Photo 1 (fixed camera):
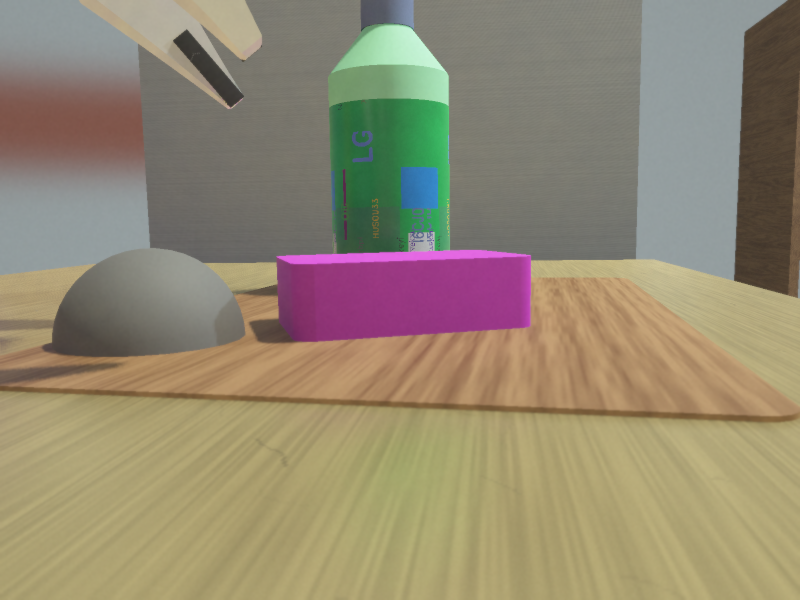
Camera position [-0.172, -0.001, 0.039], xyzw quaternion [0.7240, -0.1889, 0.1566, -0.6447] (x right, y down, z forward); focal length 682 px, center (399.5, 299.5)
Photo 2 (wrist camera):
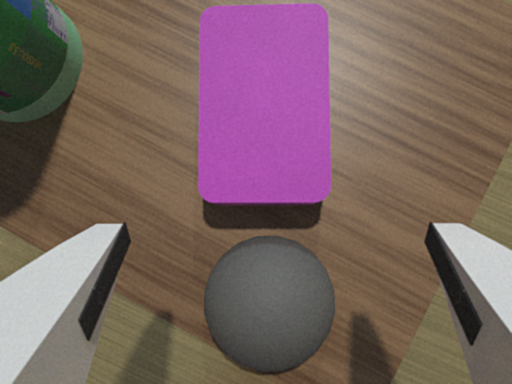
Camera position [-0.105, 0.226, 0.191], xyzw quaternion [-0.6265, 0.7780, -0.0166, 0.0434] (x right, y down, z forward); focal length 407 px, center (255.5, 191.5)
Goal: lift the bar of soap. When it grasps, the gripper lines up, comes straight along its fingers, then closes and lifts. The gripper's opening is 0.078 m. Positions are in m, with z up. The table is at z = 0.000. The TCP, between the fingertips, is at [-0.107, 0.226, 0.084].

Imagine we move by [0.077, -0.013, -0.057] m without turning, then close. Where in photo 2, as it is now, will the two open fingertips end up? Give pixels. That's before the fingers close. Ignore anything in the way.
[172, 43] and [359, 39]

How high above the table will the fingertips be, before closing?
0.027 m

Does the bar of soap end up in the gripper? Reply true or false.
false

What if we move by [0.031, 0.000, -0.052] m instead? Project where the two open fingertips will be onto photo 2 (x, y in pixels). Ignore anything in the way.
[161, 154] and [358, 152]

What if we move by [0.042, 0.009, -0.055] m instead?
[137, 134] and [327, 132]

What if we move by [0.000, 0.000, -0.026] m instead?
[157, 231] and [396, 231]
